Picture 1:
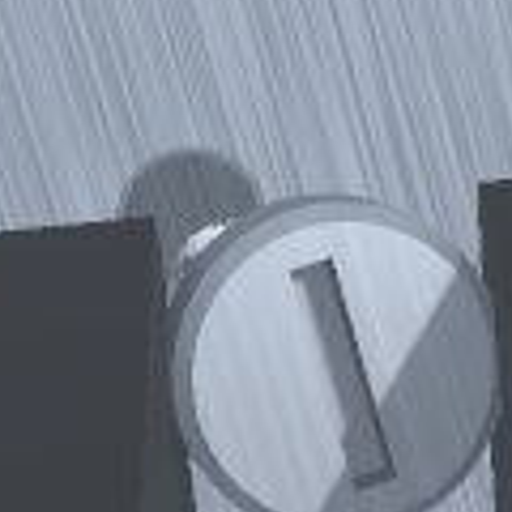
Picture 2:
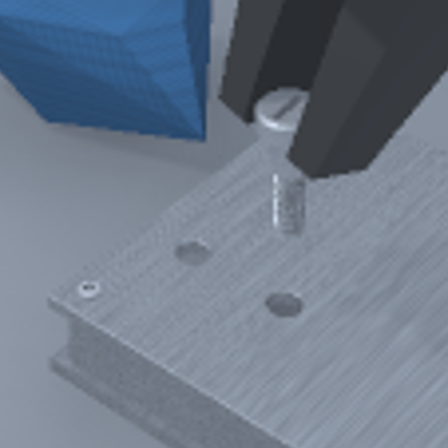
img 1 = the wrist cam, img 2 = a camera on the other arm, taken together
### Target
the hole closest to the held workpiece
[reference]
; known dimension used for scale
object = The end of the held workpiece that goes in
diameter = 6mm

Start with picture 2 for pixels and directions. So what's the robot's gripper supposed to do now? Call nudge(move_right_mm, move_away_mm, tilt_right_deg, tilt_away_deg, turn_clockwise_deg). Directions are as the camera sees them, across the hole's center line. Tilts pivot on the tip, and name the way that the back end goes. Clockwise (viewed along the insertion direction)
nudge(0.3, 0.5, 4, 3, 0)
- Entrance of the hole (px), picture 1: (191, 225)
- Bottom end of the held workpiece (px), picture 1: (235, 286)
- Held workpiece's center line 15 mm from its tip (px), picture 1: (288, 329)
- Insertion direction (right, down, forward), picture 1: [-0.12, -0.32, 0.94]
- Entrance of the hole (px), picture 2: (284, 303)
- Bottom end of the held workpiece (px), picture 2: (289, 227)
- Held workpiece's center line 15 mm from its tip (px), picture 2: (289, 163)
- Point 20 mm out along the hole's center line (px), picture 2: (291, 220)
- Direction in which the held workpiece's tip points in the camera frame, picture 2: [0.06, 0.82, 0.57]
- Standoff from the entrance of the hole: 1.9 cm
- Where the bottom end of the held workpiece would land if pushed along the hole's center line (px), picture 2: (283, 305)
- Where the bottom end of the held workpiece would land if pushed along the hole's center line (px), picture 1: (187, 214)

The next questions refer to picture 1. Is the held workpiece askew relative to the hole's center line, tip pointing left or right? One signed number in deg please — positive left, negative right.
0

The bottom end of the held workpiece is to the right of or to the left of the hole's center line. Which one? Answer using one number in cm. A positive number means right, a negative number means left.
0.0
